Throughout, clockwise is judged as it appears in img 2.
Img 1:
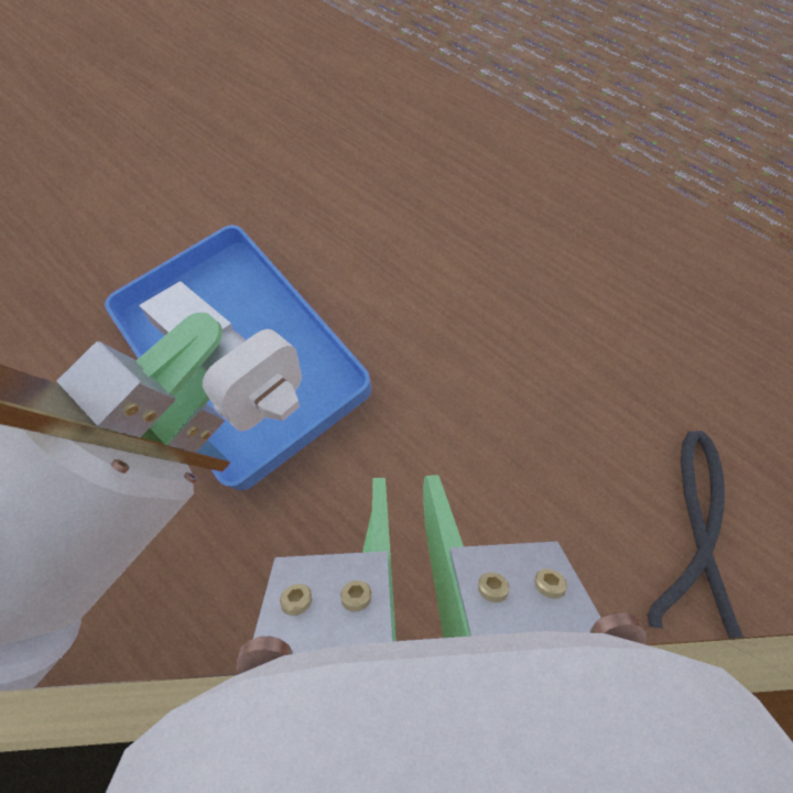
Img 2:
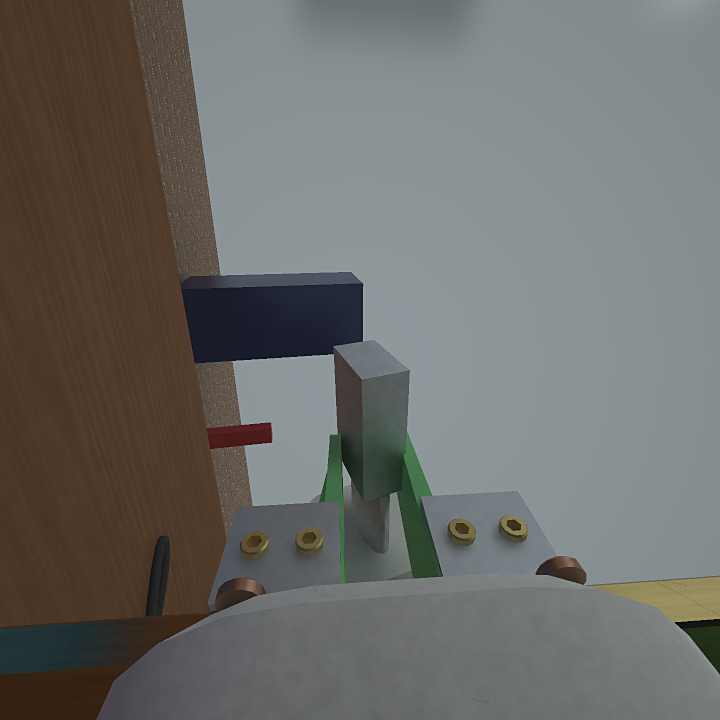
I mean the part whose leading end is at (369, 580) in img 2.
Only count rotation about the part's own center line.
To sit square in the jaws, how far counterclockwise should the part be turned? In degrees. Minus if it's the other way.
-18
